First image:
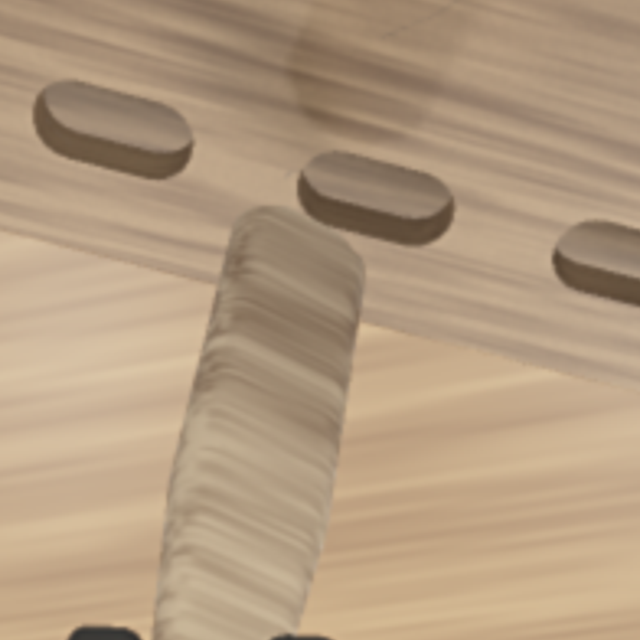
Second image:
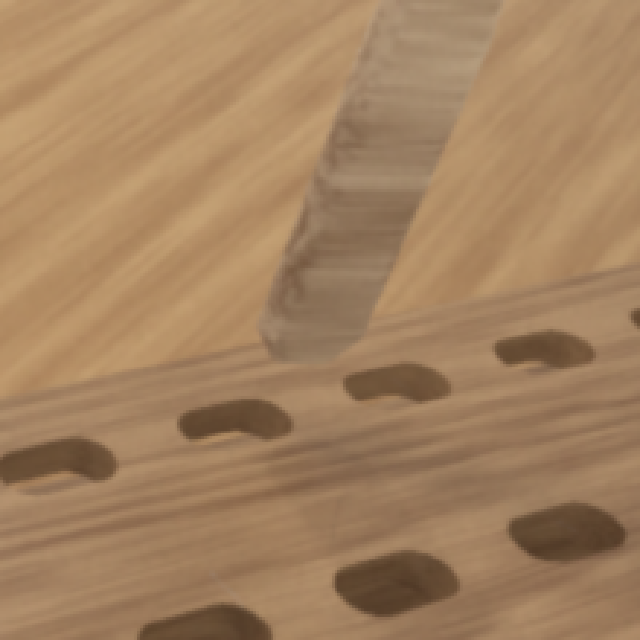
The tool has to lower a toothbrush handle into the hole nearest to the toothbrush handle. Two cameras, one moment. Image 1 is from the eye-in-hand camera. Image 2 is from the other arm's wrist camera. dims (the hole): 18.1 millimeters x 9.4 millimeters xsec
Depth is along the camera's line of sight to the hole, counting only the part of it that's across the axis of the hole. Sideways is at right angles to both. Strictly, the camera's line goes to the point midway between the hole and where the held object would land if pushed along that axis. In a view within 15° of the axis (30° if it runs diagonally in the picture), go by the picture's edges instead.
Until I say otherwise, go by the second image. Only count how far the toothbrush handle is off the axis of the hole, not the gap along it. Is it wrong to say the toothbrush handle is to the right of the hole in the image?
No
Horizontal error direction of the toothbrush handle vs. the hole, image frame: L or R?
R
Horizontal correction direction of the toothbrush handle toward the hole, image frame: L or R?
L
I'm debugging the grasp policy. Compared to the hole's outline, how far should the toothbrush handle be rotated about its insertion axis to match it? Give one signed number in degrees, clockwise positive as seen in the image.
-14°
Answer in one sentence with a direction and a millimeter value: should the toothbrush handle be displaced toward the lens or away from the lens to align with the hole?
It should be displaced 6.0 mm toward the lens.
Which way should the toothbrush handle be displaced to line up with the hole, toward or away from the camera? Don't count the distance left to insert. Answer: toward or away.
toward
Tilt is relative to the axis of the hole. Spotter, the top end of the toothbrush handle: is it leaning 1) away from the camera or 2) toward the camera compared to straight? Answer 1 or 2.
1
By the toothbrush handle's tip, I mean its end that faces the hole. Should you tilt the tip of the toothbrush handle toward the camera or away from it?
away
